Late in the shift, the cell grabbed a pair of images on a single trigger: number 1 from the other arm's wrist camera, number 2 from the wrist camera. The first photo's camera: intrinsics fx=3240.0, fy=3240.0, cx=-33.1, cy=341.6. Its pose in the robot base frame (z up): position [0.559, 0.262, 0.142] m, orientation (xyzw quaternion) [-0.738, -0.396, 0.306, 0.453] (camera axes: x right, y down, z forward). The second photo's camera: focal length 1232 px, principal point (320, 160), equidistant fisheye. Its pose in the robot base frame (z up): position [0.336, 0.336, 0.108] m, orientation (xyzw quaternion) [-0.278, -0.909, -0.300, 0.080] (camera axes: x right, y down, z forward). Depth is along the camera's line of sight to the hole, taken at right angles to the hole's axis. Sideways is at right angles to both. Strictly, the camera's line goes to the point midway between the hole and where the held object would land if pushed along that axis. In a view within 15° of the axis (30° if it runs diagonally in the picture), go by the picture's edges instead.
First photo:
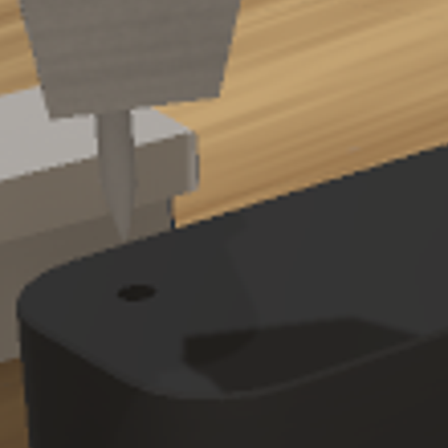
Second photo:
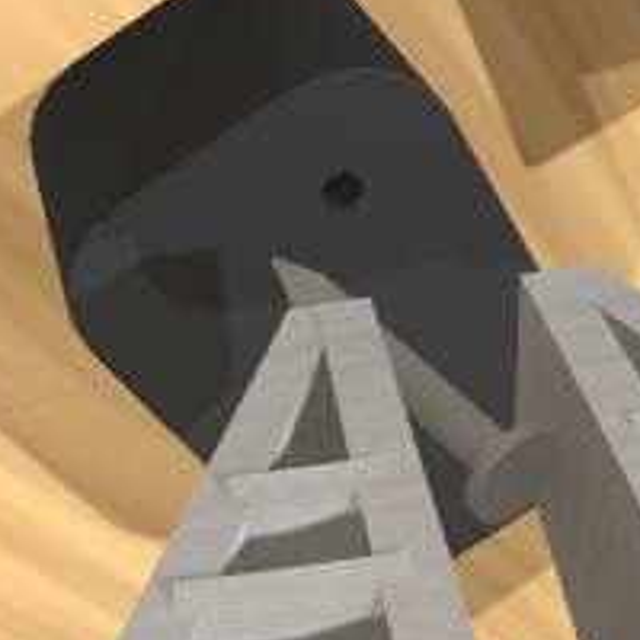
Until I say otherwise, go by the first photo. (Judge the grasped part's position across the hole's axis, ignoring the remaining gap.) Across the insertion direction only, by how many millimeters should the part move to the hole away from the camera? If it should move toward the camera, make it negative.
+8.0 mm

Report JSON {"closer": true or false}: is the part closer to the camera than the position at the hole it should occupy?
{"closer": true}

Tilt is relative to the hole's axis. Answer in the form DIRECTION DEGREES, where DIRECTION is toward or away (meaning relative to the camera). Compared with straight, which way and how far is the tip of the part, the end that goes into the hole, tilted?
toward 16
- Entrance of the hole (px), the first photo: (136, 293)
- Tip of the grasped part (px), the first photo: (124, 239)
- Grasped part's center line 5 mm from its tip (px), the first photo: (118, 179)
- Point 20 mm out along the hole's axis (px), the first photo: (119, 74)
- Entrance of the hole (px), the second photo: (342, 191)
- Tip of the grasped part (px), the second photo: (274, 260)
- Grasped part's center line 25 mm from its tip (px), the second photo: (507, 468)
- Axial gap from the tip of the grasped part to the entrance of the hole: 8.3 mm
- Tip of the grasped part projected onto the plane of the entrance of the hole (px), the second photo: (243, 198)
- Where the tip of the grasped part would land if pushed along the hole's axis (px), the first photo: (131, 330)
